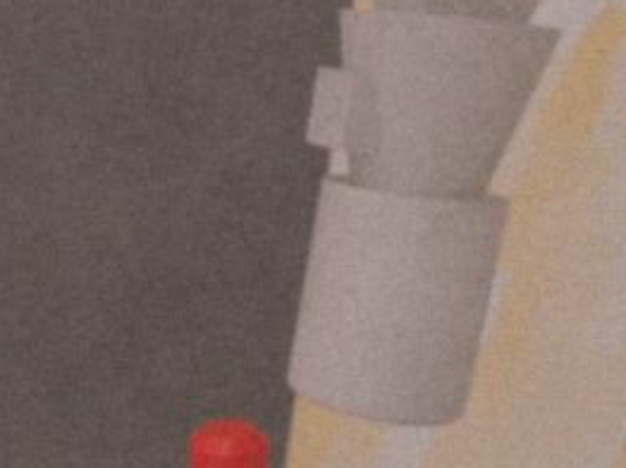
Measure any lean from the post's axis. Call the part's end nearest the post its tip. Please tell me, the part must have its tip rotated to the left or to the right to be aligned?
To the right.

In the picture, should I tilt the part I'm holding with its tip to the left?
No

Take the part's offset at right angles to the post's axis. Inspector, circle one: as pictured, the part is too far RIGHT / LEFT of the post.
Right

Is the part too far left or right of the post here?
right

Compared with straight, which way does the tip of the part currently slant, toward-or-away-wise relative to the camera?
Toward the camera

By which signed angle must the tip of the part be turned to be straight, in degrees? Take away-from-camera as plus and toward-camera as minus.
+6°

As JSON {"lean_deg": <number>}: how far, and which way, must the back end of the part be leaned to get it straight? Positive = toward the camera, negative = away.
{"lean_deg": 6}

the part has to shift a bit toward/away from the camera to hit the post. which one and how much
toward, 4.3 mm

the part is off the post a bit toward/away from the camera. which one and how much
away, 4.3 mm

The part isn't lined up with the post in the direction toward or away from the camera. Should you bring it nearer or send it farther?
Nearer
